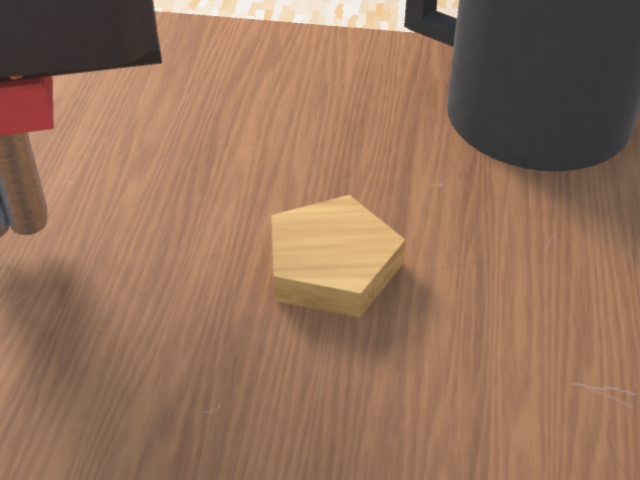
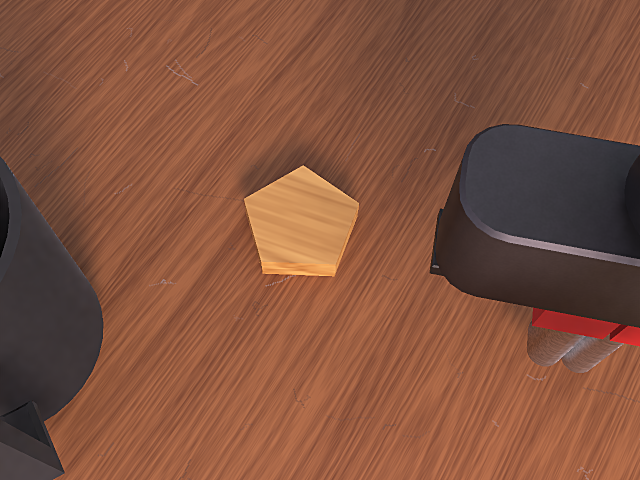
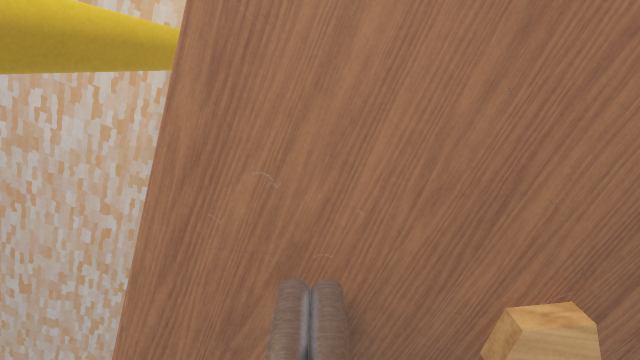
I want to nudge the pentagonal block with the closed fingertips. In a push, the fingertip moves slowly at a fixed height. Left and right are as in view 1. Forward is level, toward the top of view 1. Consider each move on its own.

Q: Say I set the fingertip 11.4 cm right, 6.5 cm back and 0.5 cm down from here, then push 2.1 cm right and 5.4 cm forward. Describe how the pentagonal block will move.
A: It slides, and turns counterclockwise by about 55° (seen from above).

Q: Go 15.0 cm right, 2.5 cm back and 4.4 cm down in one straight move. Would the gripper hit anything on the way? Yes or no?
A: Yes

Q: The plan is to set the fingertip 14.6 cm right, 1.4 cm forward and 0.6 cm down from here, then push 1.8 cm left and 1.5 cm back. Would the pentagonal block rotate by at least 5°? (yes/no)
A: no
